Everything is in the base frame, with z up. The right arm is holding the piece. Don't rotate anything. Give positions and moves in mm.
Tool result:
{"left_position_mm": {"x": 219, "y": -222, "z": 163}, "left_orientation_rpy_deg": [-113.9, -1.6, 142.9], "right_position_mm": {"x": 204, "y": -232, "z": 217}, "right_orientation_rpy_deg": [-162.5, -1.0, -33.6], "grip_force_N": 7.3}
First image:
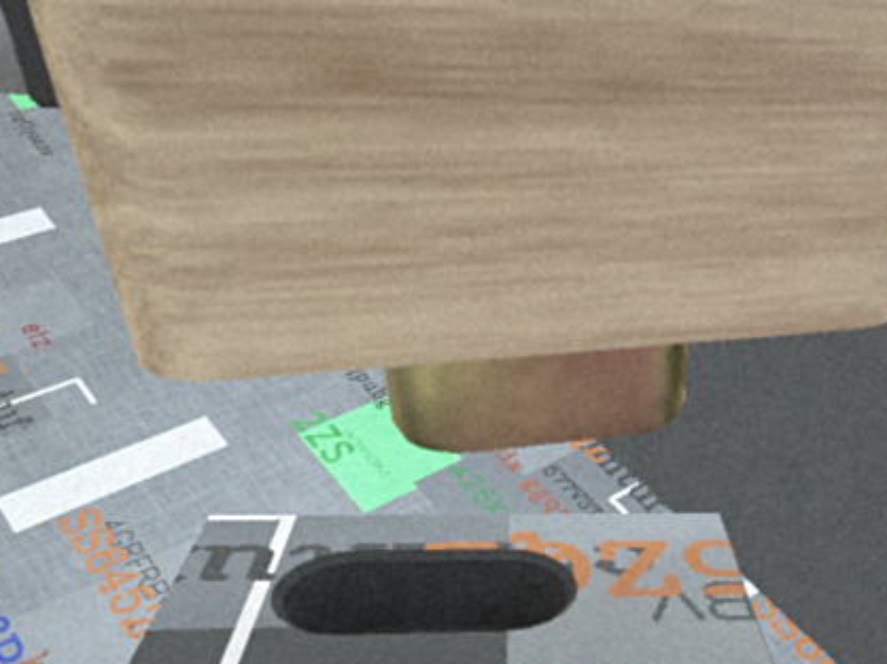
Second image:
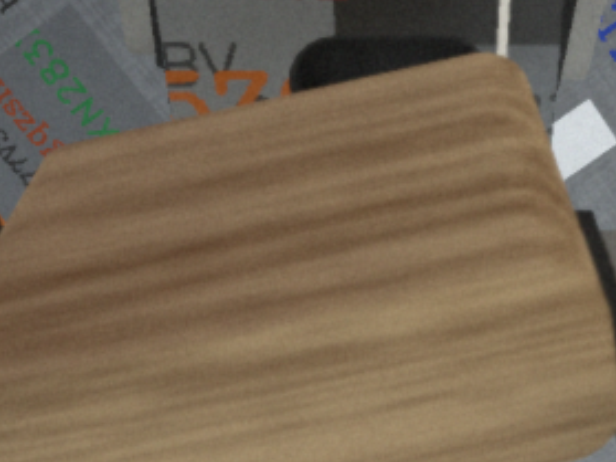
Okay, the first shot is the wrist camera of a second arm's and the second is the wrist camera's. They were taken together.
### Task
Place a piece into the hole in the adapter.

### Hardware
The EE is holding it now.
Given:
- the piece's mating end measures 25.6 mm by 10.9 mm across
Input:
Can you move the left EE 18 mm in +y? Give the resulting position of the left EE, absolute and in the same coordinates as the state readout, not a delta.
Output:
{"x": 219, "y": -204, "z": 163}

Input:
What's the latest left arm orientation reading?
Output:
[-113.9, -1.6, 142.9]
